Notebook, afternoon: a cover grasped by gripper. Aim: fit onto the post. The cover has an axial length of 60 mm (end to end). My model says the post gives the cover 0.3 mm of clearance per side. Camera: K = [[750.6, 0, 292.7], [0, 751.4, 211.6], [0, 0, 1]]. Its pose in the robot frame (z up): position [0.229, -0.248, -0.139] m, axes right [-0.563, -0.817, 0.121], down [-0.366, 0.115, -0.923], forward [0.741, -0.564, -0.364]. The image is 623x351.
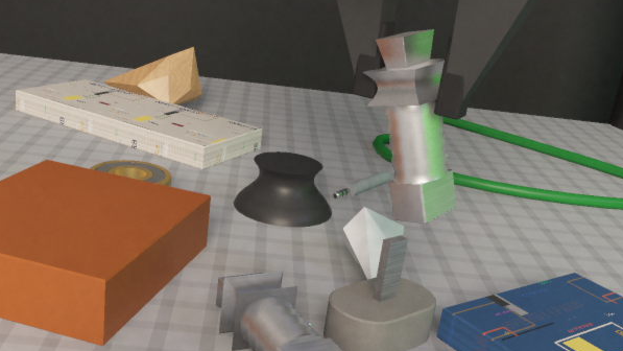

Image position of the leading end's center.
(425, 213)

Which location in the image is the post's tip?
(395, 239)

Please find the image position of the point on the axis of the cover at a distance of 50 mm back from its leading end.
(408, 66)

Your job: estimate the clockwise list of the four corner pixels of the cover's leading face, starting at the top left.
(392, 220), (424, 203), (457, 207), (425, 224)

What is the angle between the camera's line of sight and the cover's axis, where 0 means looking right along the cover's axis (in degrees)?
73 deg

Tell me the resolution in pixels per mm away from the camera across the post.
1.1

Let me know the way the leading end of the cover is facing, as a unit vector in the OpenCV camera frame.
[0.15, 0.95, 0.27]

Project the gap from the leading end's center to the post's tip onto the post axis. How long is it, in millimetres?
7.2 mm

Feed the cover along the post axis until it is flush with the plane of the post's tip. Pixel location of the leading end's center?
(421, 232)

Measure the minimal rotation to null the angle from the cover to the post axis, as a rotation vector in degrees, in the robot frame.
[10, -14, 0]

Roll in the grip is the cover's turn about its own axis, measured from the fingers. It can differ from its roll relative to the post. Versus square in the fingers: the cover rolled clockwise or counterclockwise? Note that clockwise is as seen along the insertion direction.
Clockwise

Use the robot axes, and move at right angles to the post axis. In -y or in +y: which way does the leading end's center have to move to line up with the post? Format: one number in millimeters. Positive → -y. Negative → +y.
-12.9

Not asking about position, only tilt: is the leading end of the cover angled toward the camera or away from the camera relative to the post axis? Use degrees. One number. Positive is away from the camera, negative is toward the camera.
-2

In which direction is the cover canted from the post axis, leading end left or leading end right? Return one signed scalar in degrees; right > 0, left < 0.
17

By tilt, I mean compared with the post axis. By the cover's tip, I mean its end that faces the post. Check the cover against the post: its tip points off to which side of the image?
Right

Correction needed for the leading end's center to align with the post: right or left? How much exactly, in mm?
Left, 8.0 mm

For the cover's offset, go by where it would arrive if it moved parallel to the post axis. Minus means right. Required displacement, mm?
8.0 mm

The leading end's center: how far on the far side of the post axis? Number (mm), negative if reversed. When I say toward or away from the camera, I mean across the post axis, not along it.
10.2

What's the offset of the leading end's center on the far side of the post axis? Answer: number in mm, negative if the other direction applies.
10.2

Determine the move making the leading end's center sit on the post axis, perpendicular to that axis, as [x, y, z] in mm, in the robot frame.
[-1.2, 12.9, 0.0]
